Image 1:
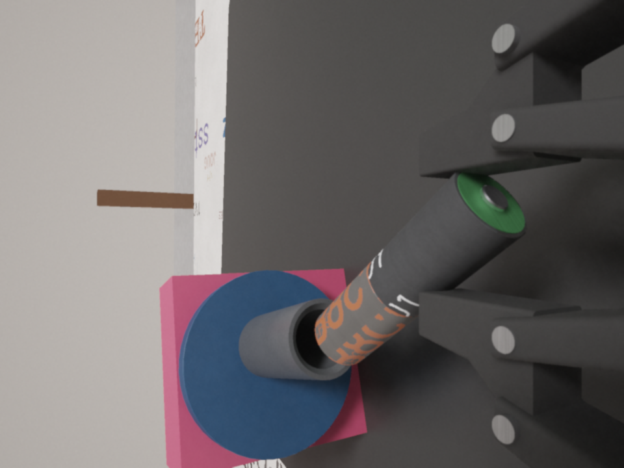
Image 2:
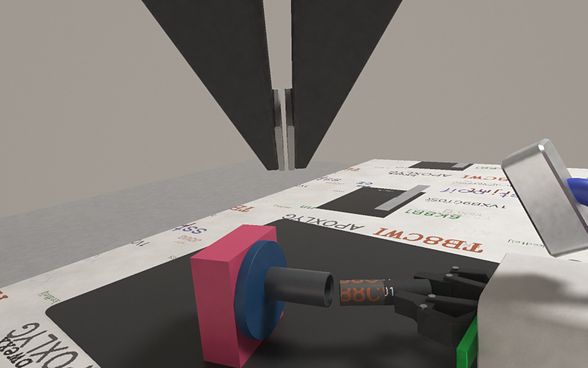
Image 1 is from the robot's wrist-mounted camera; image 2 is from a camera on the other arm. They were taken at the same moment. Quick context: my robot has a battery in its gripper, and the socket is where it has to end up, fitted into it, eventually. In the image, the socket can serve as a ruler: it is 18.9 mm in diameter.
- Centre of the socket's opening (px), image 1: (324, 338)
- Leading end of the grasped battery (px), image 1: (341, 336)
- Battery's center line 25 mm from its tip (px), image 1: (385, 296)
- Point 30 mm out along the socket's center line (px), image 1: (380, 331)
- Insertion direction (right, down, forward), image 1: [-0.46, 0.26, 0.85]
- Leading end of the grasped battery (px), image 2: (339, 293)
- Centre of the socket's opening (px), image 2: (329, 289)
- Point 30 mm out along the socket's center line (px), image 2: (369, 294)
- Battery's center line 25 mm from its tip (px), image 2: (373, 292)
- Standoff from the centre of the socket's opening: 8.1 mm
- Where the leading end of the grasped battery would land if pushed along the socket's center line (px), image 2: (329, 291)
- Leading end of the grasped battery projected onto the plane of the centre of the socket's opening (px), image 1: (328, 338)
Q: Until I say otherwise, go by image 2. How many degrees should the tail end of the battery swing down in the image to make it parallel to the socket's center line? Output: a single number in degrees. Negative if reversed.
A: 7.8
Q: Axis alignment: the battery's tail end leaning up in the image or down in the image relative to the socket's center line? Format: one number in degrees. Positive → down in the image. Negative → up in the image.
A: -7.8
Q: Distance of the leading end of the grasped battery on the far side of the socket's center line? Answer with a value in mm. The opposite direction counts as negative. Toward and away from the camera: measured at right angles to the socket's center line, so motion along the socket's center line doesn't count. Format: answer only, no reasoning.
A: 0.5
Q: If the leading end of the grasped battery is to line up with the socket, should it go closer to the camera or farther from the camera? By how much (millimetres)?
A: 0.5 mm closer
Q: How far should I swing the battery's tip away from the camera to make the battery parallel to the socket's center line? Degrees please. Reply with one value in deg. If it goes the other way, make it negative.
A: 19.4
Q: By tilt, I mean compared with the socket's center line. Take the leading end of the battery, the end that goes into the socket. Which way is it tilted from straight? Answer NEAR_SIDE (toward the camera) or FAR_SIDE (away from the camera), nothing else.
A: NEAR_SIDE
